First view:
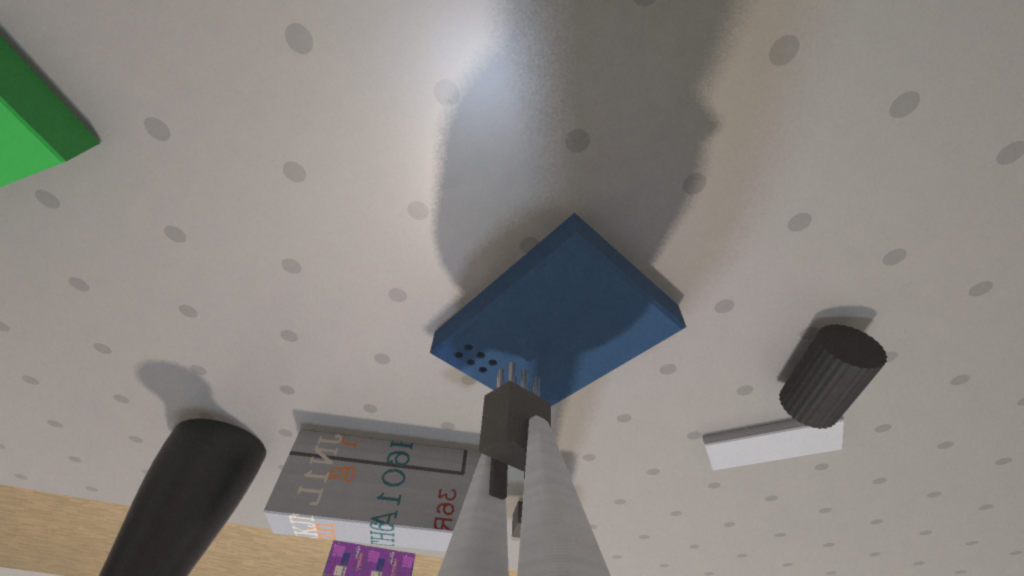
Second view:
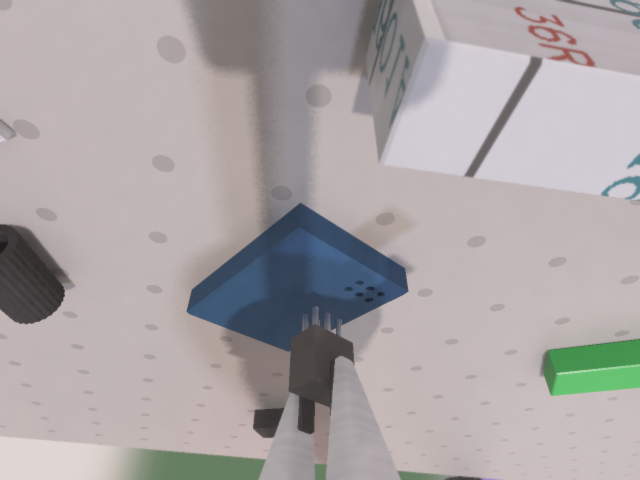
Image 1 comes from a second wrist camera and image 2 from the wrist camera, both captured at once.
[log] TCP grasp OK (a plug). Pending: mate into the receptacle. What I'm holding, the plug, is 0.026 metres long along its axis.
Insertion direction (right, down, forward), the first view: [0.03, -0.64, 0.76]
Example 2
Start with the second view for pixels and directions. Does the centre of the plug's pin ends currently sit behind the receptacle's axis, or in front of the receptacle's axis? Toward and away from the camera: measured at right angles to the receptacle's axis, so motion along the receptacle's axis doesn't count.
Behind
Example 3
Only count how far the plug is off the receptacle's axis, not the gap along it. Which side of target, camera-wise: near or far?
Far.
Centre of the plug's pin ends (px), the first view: (518, 374)
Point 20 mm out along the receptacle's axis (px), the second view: (368, 347)
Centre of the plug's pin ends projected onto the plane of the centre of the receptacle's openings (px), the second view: (322, 296)
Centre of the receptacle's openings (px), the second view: (364, 292)
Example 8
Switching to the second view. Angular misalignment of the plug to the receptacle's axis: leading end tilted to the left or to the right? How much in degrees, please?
Left, 1.1°
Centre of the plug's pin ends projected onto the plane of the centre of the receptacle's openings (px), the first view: (519, 354)
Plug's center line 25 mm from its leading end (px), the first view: (515, 452)
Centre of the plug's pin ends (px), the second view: (322, 317)
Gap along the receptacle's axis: 8.1 mm
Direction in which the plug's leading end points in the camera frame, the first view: [0.05, -0.71, 0.70]
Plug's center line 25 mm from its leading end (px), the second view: (322, 390)
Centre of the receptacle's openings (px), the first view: (475, 359)
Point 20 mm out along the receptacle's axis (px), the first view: (469, 411)
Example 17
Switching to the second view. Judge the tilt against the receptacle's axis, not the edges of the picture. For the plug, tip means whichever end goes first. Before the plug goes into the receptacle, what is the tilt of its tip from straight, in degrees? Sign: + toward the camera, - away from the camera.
-5.1°
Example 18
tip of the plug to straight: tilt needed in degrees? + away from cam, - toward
-5.1°
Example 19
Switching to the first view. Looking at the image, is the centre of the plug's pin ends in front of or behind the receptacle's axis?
In front
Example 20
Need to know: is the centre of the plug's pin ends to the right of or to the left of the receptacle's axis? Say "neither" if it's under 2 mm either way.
Right
